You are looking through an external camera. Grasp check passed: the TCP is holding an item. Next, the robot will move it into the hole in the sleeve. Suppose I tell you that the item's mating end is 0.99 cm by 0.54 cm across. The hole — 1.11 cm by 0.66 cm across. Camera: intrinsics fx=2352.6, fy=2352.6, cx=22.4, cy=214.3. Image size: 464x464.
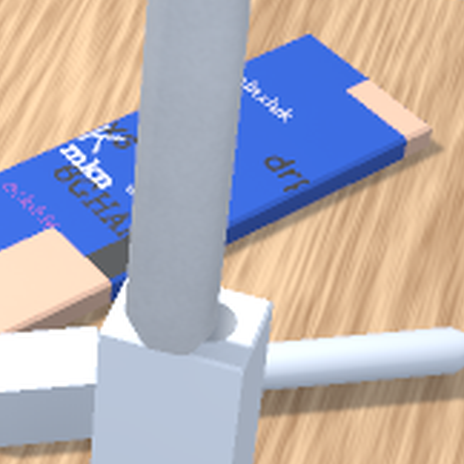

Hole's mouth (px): (187, 315)
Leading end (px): (168, 342)
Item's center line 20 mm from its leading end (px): (180, 203)
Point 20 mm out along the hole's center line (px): (200, 176)
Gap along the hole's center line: 0.1 mm
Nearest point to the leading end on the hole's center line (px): (187, 314)
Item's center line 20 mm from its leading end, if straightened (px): (180, 203)
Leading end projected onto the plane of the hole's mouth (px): (168, 343)

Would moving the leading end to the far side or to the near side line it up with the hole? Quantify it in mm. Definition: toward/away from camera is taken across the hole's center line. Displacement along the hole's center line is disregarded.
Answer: 4.6 mm to the far side

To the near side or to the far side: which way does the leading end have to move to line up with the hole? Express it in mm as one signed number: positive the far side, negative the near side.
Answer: 4.6
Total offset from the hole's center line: 4.9 mm
